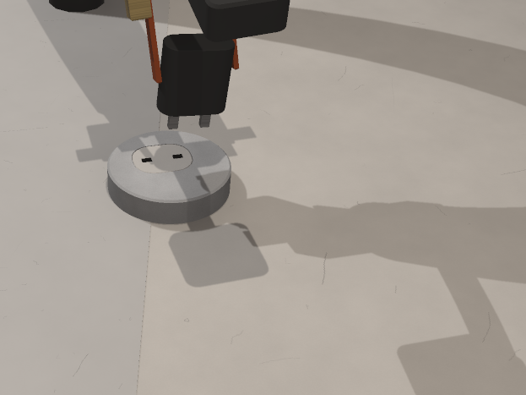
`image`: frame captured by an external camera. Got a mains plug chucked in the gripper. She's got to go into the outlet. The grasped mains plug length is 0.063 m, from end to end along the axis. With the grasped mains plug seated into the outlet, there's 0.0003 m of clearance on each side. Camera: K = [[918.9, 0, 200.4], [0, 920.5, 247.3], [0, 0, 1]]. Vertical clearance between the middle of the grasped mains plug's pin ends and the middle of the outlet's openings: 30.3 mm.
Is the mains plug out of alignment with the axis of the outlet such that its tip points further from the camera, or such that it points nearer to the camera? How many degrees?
1 degree nearer
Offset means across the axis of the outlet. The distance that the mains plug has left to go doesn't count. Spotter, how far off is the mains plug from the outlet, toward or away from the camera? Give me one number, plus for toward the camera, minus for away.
+6.6 mm
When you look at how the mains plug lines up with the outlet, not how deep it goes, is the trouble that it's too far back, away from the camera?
No
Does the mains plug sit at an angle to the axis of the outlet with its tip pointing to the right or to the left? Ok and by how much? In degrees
5 degrees left
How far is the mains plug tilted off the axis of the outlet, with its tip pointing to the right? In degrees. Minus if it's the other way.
-5
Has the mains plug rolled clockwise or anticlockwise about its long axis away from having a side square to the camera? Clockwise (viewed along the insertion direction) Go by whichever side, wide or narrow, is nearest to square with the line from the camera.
Anticlockwise
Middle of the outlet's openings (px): [162, 158]
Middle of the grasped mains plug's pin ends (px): [188, 127]
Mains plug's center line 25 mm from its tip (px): [192, 94]
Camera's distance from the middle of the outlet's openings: 64.1 cm
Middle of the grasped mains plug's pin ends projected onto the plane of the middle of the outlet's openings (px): [186, 164]
